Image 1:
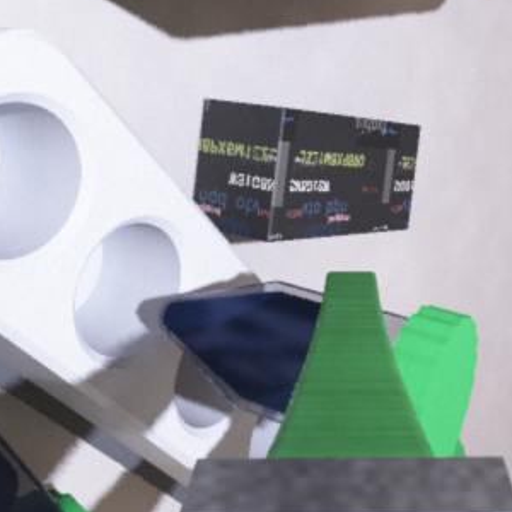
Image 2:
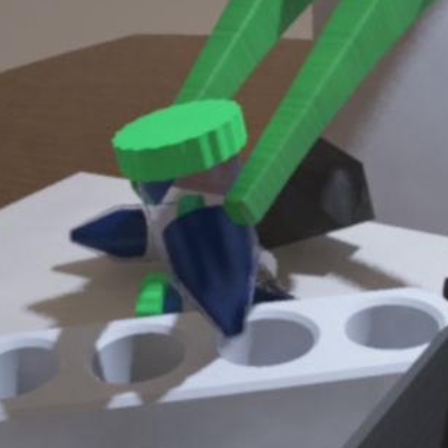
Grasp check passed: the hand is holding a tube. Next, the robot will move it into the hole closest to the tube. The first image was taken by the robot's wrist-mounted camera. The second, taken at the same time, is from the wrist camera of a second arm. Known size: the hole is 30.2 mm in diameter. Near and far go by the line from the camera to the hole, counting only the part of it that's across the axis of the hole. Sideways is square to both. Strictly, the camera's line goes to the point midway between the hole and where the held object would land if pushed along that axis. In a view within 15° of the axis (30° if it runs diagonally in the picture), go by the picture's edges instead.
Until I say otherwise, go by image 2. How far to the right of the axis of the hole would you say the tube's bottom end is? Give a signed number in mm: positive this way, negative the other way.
-9
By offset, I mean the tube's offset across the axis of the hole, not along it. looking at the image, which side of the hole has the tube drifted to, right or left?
left
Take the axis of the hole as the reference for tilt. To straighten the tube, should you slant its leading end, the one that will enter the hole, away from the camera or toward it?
toward
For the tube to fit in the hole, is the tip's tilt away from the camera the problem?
Yes
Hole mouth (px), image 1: [137, 291]
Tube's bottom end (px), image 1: [168, 313]
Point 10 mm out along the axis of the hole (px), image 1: [170, 301]
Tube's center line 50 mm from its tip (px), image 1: [365, 377]
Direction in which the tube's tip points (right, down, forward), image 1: [-0.90, -0.18, 0.40]
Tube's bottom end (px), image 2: [234, 333]
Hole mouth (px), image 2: [265, 336]
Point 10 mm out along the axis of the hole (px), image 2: [262, 308]
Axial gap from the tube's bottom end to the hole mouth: 3 mm
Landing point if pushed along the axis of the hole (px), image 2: [235, 340]
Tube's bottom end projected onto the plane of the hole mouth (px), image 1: [160, 311]
